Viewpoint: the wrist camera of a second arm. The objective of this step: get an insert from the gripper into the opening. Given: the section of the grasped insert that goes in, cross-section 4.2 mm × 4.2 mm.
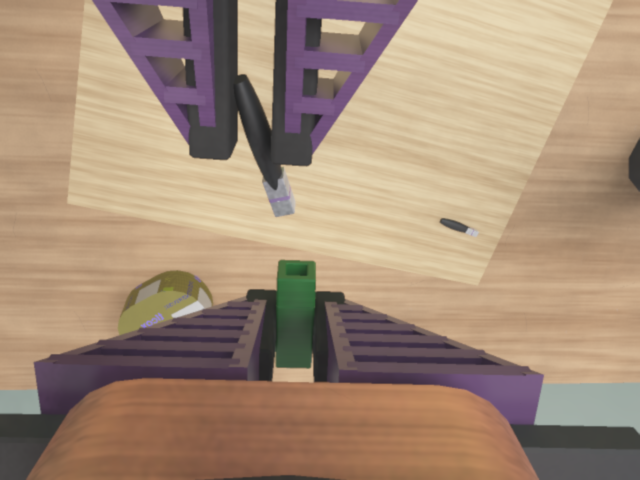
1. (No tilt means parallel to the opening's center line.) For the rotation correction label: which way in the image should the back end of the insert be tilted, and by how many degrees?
Right, 16.7°

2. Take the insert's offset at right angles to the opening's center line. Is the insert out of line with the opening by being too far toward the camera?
No

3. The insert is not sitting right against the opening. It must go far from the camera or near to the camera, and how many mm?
Near to the camera, by 3 mm.

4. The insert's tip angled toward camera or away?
away

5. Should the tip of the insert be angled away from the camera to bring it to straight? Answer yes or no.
no

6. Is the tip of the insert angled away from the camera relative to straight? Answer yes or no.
yes

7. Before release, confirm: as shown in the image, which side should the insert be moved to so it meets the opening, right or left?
Right

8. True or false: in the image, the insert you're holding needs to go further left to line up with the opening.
False

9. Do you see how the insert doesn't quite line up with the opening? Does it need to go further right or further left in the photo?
It needs to go further right.
